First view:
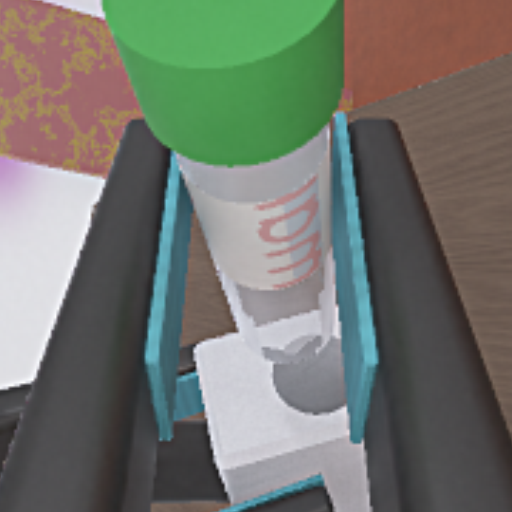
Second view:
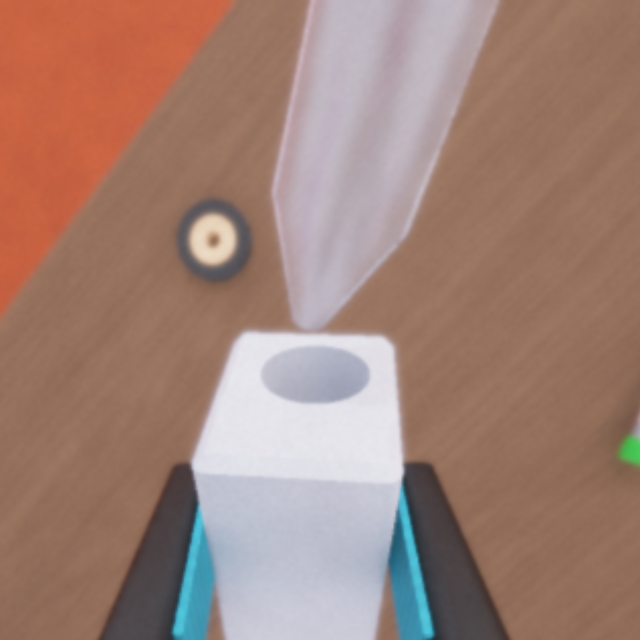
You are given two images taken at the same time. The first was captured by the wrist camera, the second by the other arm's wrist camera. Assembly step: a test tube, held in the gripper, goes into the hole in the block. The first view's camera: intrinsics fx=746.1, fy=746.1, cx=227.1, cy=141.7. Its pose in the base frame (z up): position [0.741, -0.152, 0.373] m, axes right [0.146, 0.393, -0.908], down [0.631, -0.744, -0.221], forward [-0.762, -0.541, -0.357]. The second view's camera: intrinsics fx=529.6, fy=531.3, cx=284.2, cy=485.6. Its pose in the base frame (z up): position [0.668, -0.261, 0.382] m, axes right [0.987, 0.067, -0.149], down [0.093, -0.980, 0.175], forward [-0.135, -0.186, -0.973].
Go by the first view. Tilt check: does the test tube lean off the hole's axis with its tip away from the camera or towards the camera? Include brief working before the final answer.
If it were straight, the test tube would be seen about 34° from end-on
It's seen about 19° from end-on
Its back end leans 34 - 19 = 15° towards the camera, so its tip points away from the camera
Answer: Away
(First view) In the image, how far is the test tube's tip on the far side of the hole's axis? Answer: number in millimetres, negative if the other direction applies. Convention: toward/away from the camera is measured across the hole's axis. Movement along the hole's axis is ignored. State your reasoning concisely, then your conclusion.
The first view: tip at [291, 343], hole at [317, 372]
The second view: tip at [307, 322], hole at [315, 372]
Let g be the gap along the axis, d the offset away from the first view's camera, and s the offset to the right in the first view
s ≈ -3.9 mm
In the first view it looks 5.8 mm out along the axis: 0.52 g + 0.85 d + 0.02 s = 5.8
In the second view it looks 7.0 mm out along the axis: 0.85 g + 0.09 d + 0.51 s = 7.0
Solving: g = 10.5 mm, d = 0.5 mm
Answer: 0.5
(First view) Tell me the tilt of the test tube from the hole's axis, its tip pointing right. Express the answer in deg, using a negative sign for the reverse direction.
0
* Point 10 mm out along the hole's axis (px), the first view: [312, 343]
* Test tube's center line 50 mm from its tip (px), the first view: [267, 220]
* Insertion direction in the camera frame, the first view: [0.17, 0.74, 0.65]
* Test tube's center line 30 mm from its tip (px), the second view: [384, 63]
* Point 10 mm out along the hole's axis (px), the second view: [316, 313]
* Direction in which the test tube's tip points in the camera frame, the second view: [-0.23, 0.67, 0.71]
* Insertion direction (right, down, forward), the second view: [0.03, 0.73, 0.69]
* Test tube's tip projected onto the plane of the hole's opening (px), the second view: [307, 385]
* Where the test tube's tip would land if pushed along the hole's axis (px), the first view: [297, 373]
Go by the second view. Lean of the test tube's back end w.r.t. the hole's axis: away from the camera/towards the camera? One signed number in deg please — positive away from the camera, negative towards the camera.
-3
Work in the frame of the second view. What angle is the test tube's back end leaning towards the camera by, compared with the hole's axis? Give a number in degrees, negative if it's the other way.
3
